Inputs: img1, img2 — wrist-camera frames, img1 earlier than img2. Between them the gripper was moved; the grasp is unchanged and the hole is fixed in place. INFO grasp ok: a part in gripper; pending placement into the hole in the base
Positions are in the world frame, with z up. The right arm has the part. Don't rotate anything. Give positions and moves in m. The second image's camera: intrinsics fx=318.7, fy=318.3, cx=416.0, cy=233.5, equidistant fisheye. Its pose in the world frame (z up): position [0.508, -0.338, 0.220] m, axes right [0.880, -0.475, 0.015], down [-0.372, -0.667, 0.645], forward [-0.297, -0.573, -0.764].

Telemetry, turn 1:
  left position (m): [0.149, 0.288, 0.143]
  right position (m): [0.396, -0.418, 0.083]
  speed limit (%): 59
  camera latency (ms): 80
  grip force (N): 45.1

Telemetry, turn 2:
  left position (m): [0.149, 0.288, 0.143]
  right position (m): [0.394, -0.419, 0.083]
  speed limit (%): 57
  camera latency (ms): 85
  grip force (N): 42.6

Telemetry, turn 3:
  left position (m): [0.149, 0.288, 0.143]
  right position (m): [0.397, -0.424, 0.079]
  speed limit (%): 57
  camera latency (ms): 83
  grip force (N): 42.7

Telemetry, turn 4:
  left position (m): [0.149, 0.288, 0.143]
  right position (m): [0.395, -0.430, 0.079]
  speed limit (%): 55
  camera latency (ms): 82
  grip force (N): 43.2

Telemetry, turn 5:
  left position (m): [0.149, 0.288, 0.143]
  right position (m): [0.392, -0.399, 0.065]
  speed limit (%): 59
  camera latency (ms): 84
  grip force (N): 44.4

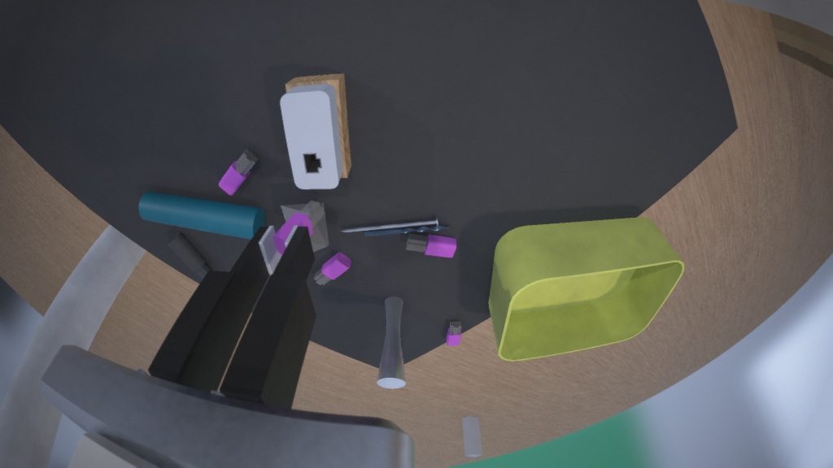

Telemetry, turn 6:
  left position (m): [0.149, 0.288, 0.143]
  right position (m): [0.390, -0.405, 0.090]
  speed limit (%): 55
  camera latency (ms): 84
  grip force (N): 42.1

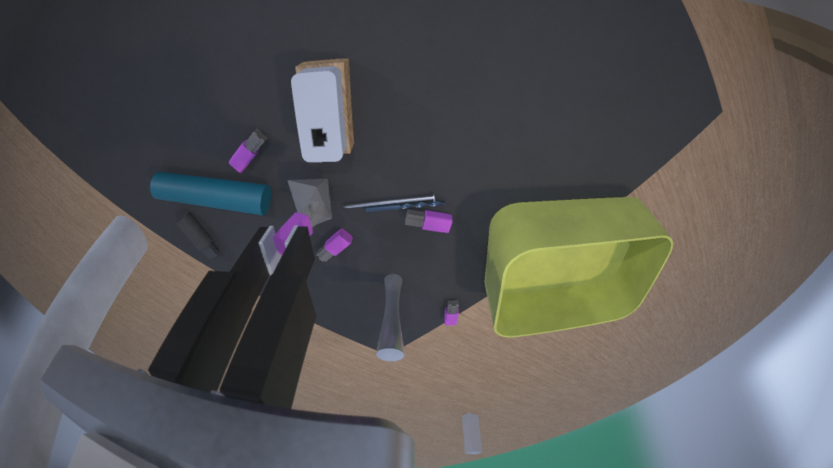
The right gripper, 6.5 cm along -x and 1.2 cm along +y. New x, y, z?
[0.325, -0.393, 0.090]
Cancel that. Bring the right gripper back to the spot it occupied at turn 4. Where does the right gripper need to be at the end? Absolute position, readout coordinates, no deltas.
[0.395, -0.430, 0.079]
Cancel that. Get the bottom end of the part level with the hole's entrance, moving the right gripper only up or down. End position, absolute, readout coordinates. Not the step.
[0.390, -0.405, 0.064]
